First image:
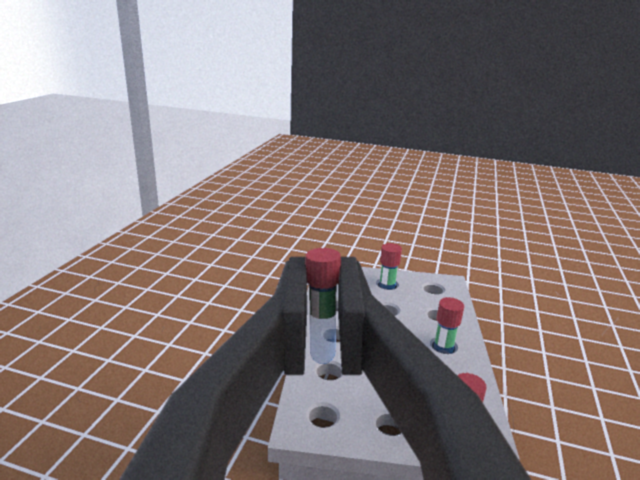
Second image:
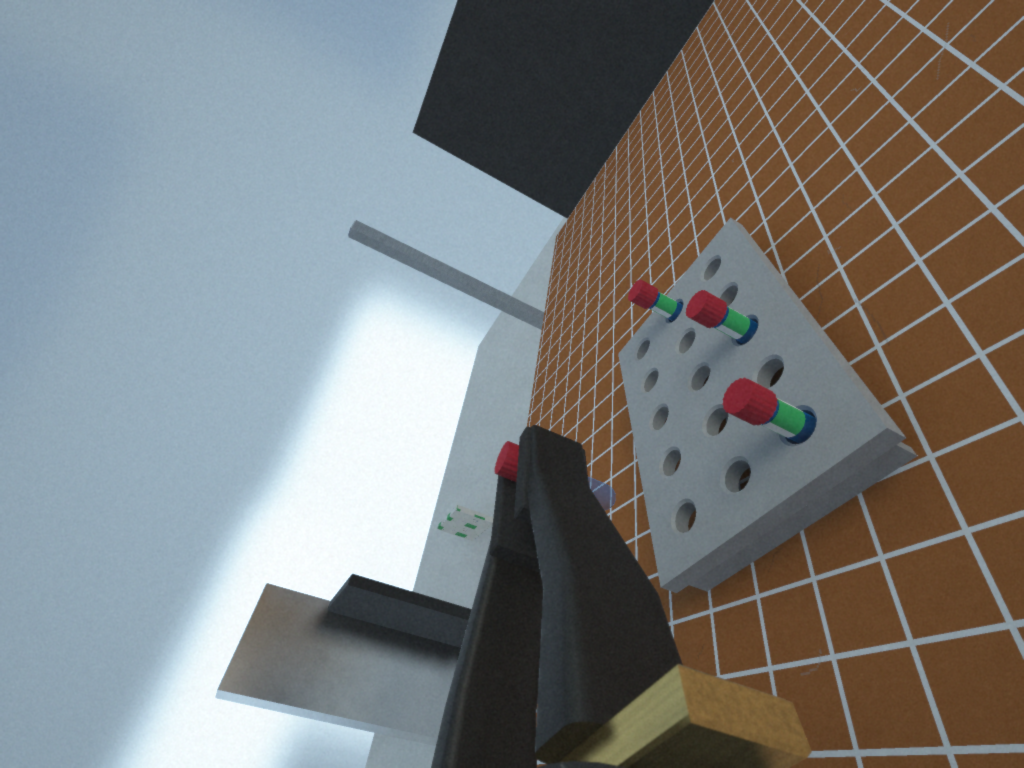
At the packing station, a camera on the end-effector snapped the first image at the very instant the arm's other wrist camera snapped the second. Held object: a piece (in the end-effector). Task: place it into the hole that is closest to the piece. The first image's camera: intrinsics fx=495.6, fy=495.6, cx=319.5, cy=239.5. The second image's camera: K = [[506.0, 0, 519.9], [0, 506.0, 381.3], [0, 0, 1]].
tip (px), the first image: (322, 361)
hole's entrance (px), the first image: (323, 414)
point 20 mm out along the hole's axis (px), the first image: (325, 371)
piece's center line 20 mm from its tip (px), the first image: (322, 308)
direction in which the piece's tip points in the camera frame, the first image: [0.00, 0.92, 0.39]
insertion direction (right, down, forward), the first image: [-0.04, 0.90, 0.44]
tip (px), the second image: (613, 501)
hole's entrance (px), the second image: (683, 516)
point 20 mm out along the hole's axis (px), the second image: (634, 496)
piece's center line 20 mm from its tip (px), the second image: (557, 479)
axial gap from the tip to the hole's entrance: 27.8 mm
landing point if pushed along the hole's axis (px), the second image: (683, 529)
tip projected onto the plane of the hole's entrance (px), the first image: (319, 423)
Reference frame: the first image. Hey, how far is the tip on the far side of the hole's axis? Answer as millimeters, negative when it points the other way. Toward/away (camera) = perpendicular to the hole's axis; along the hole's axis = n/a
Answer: -4.3
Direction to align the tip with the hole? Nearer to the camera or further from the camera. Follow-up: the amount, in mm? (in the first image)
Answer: further, 4.3 mm
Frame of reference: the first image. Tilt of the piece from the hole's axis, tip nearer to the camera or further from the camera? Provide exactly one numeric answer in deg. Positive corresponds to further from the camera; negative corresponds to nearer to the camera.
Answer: -3
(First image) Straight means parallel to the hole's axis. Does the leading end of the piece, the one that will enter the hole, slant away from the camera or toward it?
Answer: toward
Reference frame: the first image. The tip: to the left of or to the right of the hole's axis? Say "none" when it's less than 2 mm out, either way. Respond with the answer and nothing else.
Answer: none
